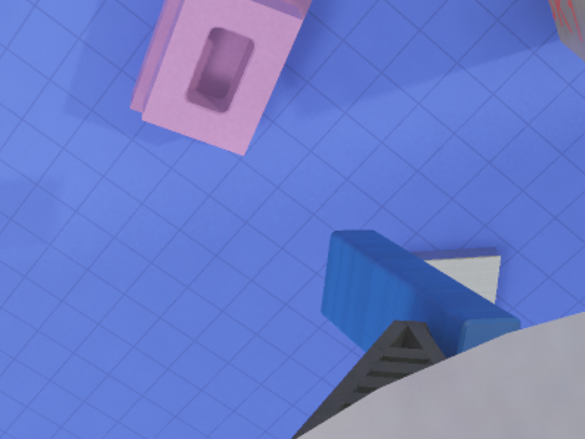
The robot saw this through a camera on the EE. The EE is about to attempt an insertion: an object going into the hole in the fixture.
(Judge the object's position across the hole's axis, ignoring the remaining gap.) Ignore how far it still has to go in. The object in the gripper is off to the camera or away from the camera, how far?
Away from the camera, 21.4 mm.
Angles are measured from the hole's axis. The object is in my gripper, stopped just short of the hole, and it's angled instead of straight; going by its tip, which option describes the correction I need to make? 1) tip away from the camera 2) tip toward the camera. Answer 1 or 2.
2
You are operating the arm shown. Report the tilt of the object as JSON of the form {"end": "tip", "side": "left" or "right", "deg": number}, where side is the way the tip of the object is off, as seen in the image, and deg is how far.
{"end": "tip", "side": "left", "deg": 17}
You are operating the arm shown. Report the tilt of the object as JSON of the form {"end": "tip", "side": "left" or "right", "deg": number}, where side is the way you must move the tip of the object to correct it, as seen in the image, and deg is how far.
{"end": "tip", "side": "right", "deg": 17}
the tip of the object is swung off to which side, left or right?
left
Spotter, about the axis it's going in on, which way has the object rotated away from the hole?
Counterclockwise
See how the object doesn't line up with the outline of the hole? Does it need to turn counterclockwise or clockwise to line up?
clockwise
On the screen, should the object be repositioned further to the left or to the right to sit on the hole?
It should be repositioned further to the left.
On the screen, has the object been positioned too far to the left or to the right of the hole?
It has been positioned too far to the right.
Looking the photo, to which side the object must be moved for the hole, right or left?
Left
